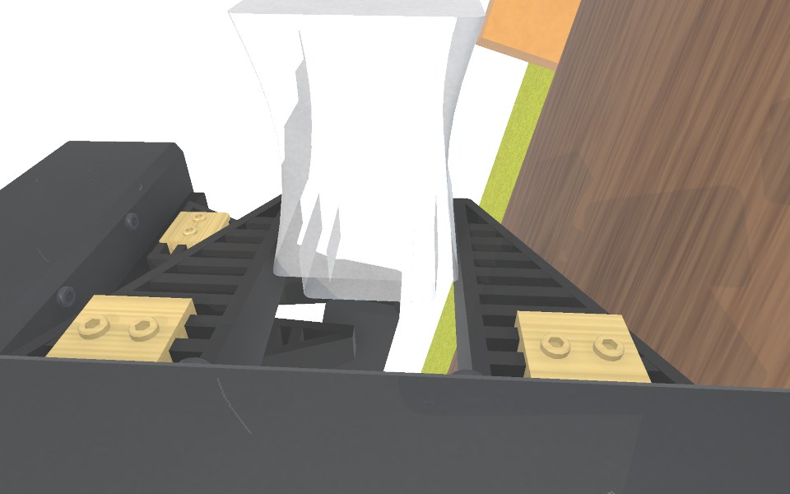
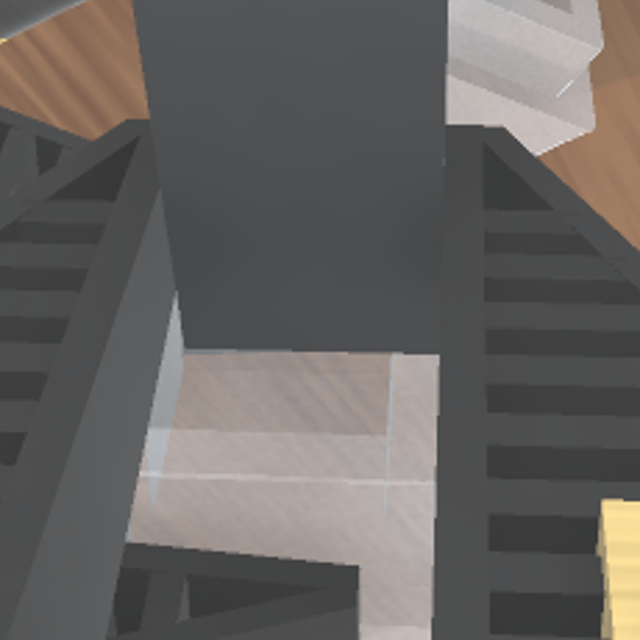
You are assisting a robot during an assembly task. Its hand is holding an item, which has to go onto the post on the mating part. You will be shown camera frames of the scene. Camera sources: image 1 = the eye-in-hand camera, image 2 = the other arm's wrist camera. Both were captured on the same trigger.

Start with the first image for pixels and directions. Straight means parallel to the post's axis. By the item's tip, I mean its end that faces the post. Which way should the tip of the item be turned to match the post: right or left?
Left
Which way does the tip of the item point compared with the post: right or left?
Right
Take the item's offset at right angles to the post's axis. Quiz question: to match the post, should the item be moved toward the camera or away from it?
Away from it
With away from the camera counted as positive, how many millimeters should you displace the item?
4.3 mm
